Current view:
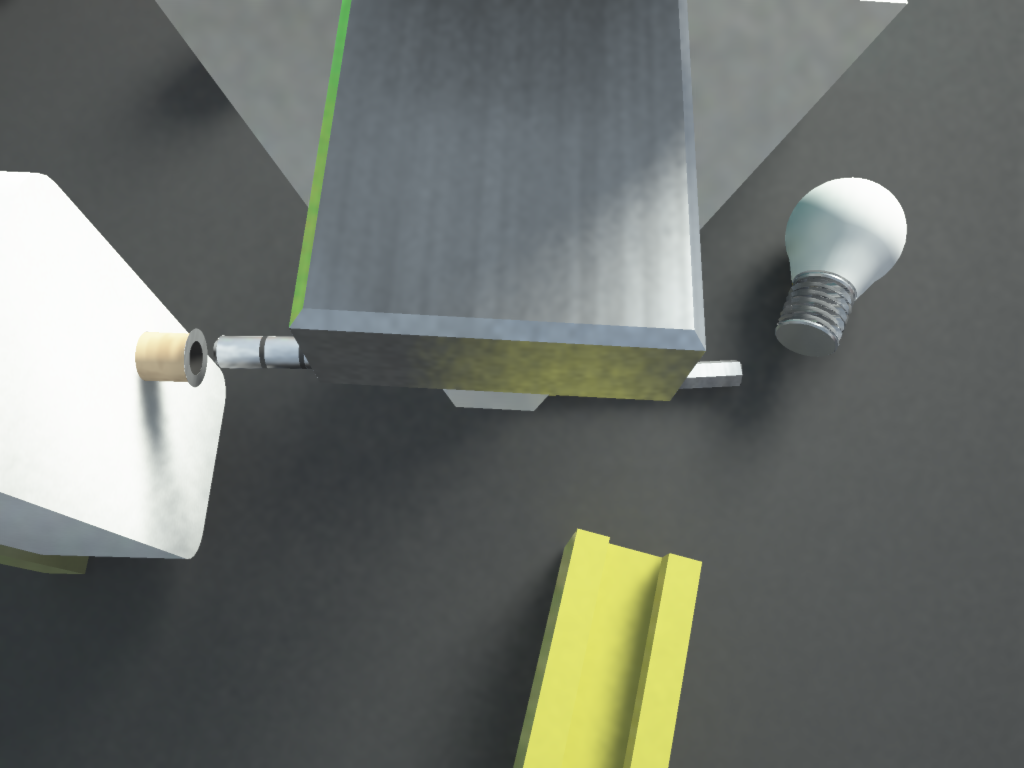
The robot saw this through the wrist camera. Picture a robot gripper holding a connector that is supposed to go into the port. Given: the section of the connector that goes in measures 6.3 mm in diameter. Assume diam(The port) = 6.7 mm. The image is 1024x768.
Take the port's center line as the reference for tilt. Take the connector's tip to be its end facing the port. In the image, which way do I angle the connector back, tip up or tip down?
Tip up

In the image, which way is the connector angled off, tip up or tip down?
Tip down

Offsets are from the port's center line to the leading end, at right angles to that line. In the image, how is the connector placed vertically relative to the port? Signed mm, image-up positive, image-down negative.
+1.4 mm
